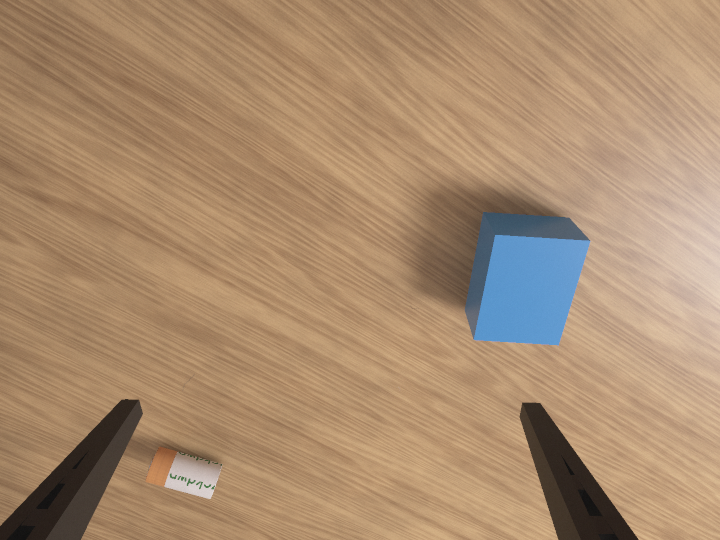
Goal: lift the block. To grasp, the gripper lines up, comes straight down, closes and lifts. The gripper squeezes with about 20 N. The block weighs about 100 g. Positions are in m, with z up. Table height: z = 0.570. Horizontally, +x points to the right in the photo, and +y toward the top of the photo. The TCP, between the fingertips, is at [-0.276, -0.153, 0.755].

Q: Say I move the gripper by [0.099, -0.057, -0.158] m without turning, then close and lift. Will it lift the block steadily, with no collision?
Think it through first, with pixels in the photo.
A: Open fingertips: [445, 287] and [607, 288]
Their height above the table: 0.027 m
Way in: clear.
The fingers overlap it by 0.006 m from their tips.
Width at the pads: 0.050 m
Once gripped, the pads press on it head-on.
Weight: about 100 g
Center of mass: [521, 279], 0.000 m horizontally from the middle of where it's gripped
The pads can hold that.
Answer: Yes.
